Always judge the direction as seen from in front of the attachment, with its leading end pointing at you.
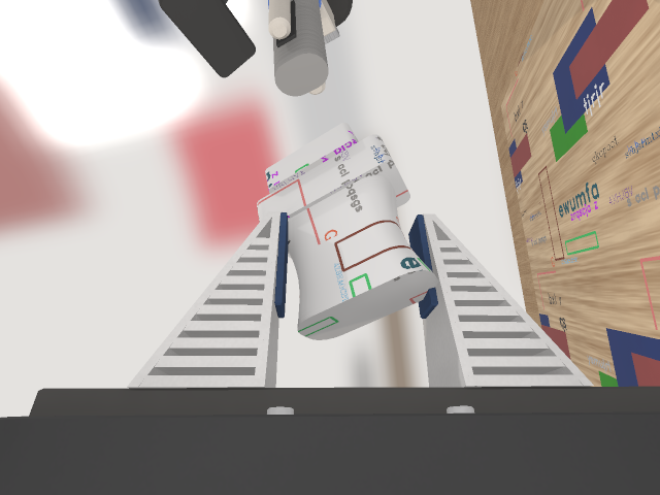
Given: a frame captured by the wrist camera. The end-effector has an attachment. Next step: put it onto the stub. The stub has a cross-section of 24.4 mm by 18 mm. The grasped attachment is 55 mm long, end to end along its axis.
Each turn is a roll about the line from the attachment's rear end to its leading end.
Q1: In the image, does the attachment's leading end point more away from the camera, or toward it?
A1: Away
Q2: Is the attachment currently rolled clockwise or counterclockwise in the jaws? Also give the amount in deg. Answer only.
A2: Clockwise, 30 deg
